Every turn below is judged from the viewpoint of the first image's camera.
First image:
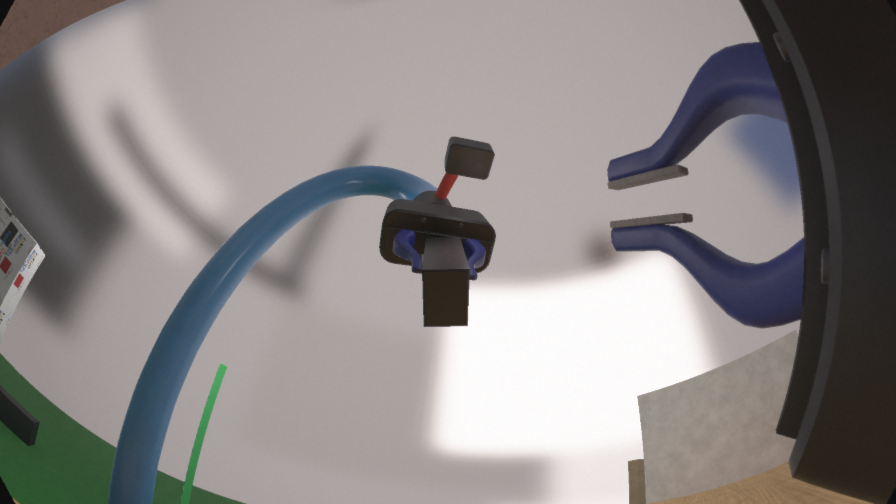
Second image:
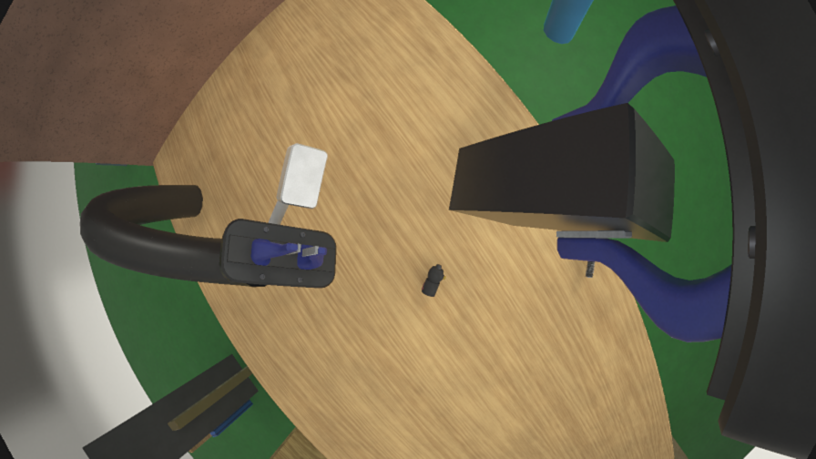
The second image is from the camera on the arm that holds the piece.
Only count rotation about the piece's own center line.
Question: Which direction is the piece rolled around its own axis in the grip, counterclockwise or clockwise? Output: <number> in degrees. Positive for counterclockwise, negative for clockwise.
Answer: 10
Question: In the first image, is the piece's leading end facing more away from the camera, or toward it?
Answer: toward
